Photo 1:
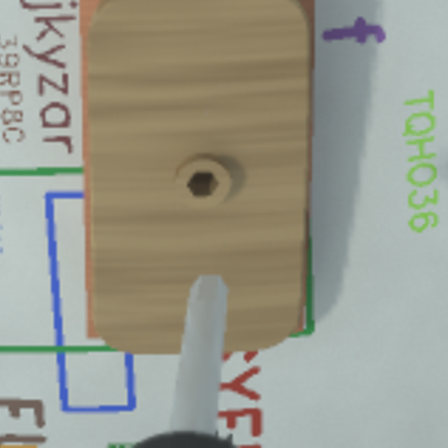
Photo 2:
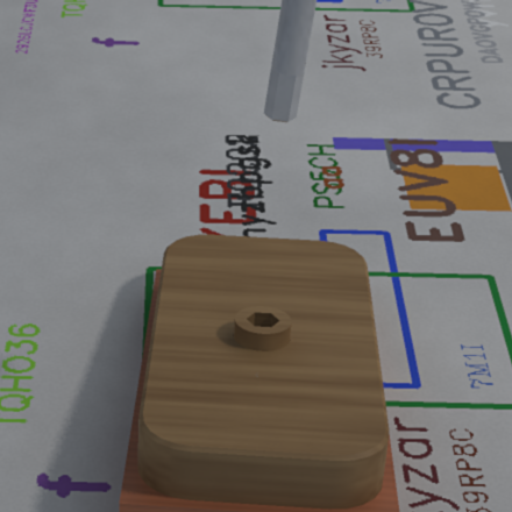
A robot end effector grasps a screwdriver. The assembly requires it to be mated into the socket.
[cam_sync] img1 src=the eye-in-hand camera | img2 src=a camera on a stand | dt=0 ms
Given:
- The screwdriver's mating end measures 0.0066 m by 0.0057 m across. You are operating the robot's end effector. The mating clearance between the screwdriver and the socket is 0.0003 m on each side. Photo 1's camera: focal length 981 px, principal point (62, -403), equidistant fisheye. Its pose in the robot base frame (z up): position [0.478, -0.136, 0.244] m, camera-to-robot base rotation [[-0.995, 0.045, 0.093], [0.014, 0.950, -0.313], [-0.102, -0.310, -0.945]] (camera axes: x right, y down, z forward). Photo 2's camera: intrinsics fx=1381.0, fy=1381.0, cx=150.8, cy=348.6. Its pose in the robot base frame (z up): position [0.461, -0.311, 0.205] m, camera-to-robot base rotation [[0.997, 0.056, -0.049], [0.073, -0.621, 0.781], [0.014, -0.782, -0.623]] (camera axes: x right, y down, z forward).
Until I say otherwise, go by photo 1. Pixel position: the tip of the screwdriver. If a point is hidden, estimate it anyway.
(209, 287)
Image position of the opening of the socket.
(202, 184)
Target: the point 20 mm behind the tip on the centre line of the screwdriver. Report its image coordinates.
(203, 343)
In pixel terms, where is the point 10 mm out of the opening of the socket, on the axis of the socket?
(204, 202)
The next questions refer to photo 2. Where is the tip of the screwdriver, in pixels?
(279, 117)
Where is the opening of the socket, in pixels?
(263, 319)
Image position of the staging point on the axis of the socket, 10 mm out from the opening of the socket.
(266, 278)
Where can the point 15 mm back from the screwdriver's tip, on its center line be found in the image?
(291, 44)
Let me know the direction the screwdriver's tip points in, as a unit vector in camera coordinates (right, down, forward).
[-0.11, 0.85, 0.52]
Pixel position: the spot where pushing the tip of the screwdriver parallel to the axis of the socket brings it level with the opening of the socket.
(264, 318)
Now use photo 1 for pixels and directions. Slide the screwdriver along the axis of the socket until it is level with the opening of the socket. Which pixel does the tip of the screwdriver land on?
(201, 187)
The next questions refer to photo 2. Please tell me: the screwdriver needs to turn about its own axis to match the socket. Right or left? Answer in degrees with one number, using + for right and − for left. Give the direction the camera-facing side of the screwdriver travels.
0.0
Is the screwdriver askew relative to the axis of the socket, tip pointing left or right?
left
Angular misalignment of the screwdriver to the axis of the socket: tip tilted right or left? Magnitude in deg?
4.9 degrees left
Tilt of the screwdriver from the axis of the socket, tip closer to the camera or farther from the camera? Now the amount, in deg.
0.9 degrees farther
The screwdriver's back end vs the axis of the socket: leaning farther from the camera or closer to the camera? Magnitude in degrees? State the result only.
0.9 degrees closer
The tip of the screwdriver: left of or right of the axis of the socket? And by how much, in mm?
0.3 mm right
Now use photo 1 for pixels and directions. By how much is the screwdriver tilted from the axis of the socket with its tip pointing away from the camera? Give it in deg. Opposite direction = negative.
1.5
